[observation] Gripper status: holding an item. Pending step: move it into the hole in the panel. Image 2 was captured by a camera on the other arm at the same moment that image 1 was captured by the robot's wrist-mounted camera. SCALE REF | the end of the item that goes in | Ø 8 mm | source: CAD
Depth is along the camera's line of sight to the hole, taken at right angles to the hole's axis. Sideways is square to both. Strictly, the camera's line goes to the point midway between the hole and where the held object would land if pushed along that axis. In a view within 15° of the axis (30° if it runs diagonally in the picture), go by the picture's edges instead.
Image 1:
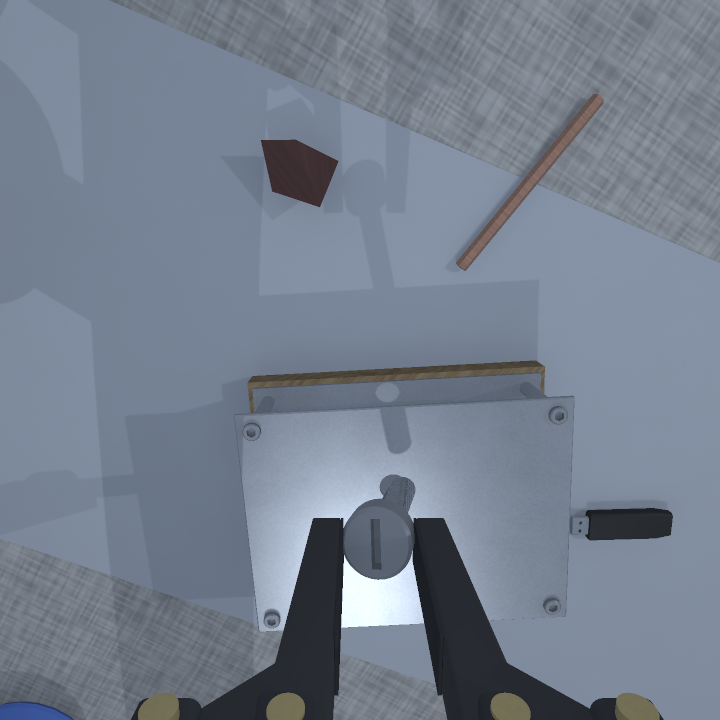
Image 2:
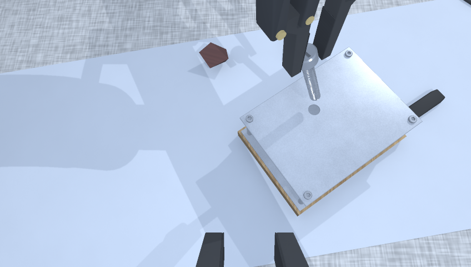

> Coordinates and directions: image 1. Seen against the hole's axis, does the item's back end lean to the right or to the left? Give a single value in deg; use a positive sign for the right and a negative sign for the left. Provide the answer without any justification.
-9
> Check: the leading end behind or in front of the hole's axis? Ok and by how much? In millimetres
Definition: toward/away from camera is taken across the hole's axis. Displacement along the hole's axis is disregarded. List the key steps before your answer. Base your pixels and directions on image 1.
Image 1: leading end at x=402, y=489, hole at x=393, y=486
Image 2: leading end at x=315, y=96, hole at x=314, y=109
Let g be the gap along the axis, d the offset away from image 1's camera, and s the offset to the right in image 1
s ≈ 2.9 mm
In image 1 it looks 1.1 mm out along the axis: 0.46 g + 0.89 d - 0.02 s = 1.1
In image 2 it looks 9.2 mm out along the axis: 0.44 g - 0.34 d + 0.83 s = 9.2
Solving: g = 11.8 mm, d = -4.8 mm
Final answer: 4.8 mm in front
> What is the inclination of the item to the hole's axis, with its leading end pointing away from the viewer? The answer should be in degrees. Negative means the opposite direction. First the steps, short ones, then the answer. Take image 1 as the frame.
Leading end at x=402, y=489
50 mm back along its center line: x=376, y=542
If it were straight, that would be at x=424, y=601
The difference has a component of 57.8 px toward the viewer
At about 4.19 px/mm, that's 57.8 / 4.19 = 13.8 mm
Its back end leans asin(13.8 / 50) = 16° that way, so its leading end points away from the viewer
Final answer: 16
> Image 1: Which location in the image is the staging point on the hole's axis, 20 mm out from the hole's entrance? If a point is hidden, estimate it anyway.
x=398, y=518
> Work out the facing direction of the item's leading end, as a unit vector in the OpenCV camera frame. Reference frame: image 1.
[0.20, 0.03, 0.98]
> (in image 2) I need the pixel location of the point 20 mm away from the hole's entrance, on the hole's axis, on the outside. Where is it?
x=319, y=98
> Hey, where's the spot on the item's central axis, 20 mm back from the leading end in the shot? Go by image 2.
x=311, y=81
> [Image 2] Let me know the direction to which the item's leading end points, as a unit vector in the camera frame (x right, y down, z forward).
[0.34, 0.42, 0.84]
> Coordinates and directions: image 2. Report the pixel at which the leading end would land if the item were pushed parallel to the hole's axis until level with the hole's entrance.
x=312, y=103
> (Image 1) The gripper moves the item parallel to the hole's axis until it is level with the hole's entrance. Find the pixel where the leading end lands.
x=399, y=472
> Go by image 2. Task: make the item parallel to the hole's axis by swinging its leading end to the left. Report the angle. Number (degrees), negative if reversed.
18
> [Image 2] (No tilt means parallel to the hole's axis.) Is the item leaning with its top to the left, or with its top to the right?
Top to the left
